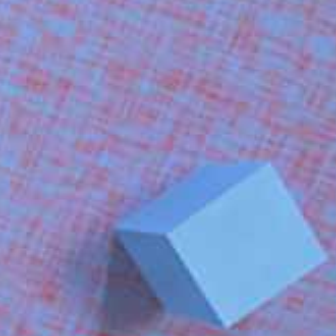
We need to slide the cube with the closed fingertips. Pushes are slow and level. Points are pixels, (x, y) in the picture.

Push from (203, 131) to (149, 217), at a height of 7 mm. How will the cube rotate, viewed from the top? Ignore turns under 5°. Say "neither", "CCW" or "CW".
CCW

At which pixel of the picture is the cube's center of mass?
(214, 242)

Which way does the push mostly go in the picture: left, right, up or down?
down
